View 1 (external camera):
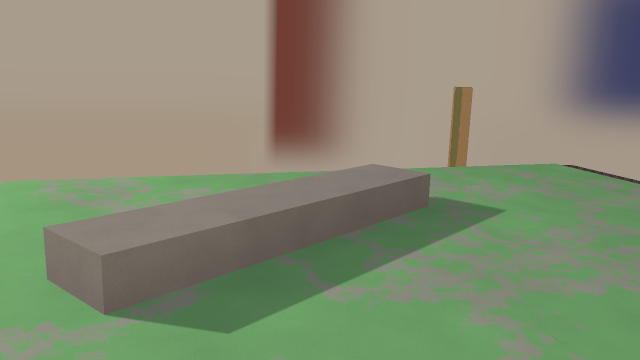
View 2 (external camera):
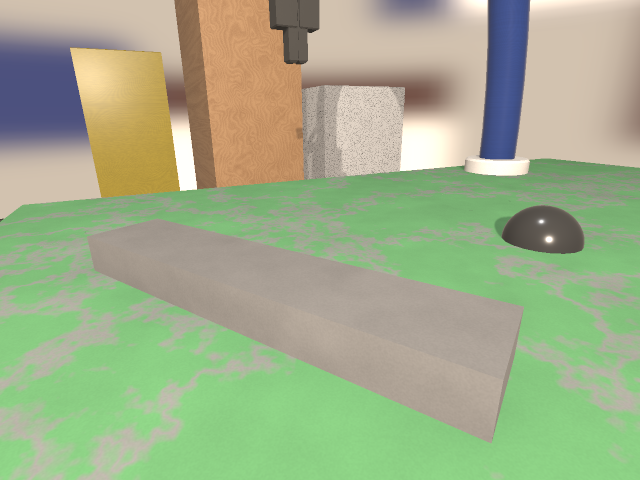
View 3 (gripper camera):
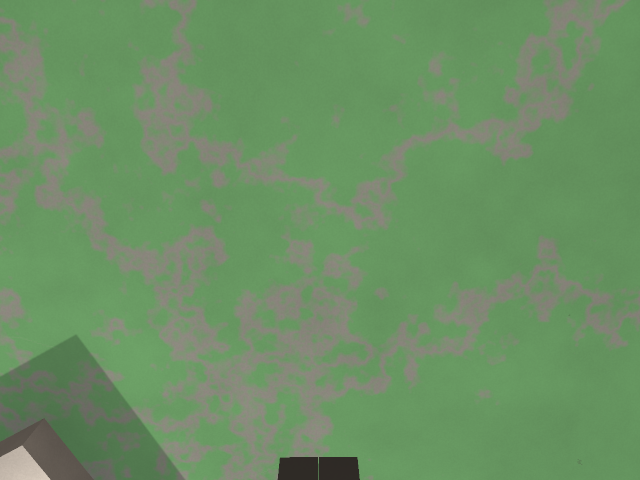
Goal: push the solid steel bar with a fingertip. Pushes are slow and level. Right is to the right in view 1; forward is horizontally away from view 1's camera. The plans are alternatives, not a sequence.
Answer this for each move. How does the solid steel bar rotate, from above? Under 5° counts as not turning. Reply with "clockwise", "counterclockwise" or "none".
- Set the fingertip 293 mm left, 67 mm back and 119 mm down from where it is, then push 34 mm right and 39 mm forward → none
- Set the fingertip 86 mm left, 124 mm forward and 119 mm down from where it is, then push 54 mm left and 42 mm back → none
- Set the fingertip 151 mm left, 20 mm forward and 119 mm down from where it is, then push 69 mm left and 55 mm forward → counterclockwise
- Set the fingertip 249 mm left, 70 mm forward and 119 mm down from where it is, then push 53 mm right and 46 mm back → counterclockwise
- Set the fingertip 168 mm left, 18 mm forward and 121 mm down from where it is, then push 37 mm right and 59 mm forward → none
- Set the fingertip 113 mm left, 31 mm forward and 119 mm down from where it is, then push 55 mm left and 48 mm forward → counterclockwise
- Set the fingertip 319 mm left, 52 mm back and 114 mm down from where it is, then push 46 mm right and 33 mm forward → none
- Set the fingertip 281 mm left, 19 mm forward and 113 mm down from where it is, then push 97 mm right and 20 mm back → counterclockwise
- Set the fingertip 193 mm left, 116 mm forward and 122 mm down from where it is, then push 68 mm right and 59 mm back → clockwise
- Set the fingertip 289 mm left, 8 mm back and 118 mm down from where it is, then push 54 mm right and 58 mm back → counterclockwise
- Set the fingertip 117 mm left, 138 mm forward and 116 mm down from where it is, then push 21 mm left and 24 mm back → none
